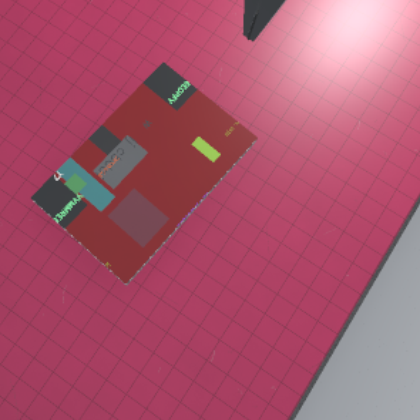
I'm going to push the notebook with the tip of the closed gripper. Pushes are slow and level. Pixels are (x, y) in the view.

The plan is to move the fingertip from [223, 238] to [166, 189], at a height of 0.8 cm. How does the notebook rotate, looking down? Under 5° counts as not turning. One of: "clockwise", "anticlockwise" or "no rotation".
no rotation
